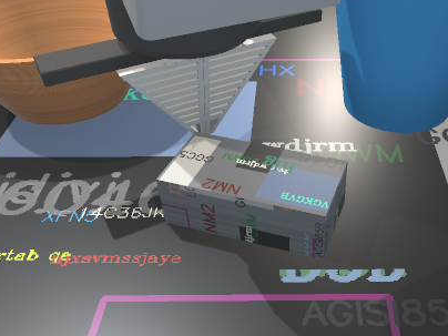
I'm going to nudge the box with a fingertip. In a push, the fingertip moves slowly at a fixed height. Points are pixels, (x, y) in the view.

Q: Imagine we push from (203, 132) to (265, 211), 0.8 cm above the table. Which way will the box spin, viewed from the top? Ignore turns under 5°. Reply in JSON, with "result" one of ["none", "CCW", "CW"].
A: {"result": "CCW"}
